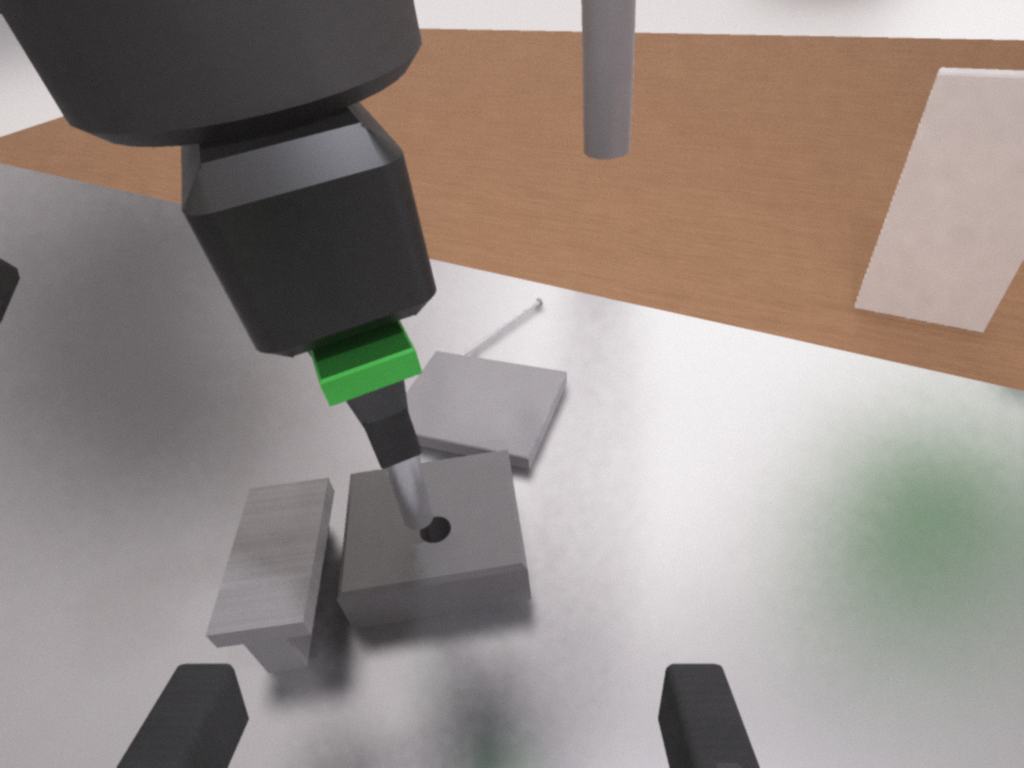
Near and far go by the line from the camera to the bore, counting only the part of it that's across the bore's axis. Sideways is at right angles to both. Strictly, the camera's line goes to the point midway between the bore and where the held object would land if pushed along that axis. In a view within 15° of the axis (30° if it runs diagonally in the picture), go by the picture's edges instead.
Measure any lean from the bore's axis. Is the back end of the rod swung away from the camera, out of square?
No

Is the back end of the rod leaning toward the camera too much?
Yes

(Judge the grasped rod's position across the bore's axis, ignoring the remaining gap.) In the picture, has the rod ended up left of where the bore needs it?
Yes

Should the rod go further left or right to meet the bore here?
right
